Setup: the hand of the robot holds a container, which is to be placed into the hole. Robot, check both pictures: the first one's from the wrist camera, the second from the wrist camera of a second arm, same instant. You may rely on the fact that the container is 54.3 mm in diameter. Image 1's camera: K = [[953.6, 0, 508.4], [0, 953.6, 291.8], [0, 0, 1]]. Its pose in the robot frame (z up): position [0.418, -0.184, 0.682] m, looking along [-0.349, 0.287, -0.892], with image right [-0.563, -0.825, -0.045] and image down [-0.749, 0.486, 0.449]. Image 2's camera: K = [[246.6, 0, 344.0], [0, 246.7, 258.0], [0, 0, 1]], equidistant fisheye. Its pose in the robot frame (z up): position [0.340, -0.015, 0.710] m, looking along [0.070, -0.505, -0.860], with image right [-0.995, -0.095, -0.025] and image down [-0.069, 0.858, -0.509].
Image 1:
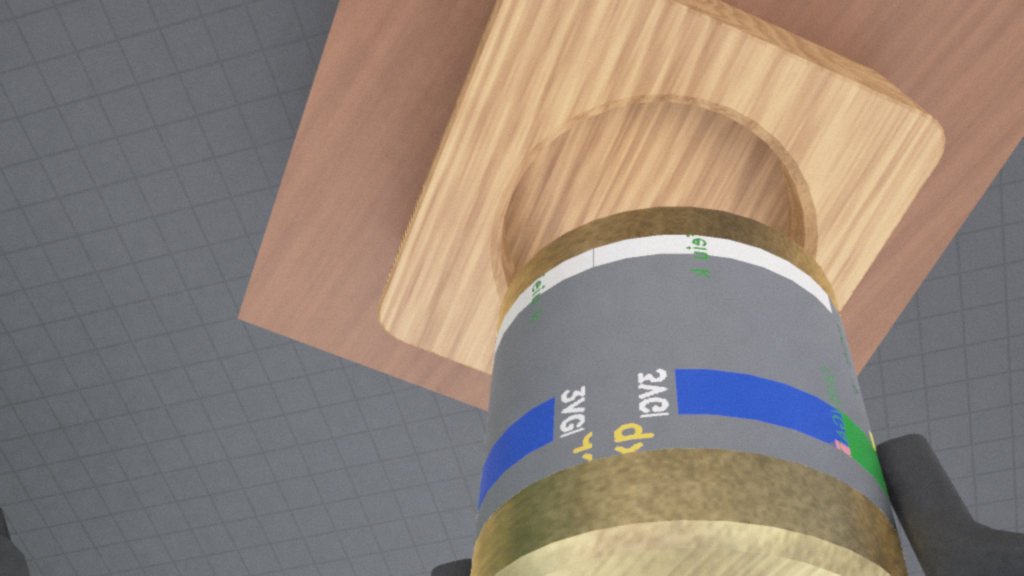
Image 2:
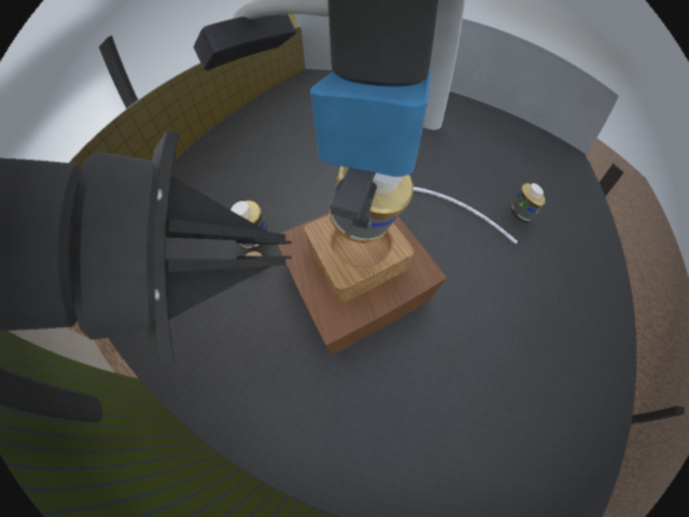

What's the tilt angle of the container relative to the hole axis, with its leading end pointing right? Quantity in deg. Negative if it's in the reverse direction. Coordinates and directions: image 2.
-13

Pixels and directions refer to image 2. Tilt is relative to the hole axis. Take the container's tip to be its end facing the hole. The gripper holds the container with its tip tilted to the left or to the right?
The tip is tilted to the left.

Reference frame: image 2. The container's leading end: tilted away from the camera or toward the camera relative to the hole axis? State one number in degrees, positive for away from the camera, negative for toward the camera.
11

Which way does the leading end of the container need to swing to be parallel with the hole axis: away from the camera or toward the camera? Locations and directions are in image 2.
toward

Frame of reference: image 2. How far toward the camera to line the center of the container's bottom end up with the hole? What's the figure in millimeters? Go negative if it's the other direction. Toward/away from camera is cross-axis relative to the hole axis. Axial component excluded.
0.3

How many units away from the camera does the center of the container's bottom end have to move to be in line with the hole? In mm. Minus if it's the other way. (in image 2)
-0.3

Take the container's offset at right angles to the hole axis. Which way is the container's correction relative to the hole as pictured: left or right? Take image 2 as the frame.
Right

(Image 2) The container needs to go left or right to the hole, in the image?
Right
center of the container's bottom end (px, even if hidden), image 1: (663, 329)
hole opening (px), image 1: (652, 254)
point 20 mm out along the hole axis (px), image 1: (662, 300)
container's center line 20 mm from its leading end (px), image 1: (670, 426)
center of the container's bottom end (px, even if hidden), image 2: (359, 215)
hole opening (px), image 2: (361, 239)
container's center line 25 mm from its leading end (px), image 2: (366, 200)
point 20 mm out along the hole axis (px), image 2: (362, 226)
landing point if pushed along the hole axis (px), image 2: (358, 238)
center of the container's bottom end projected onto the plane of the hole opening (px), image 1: (645, 242)
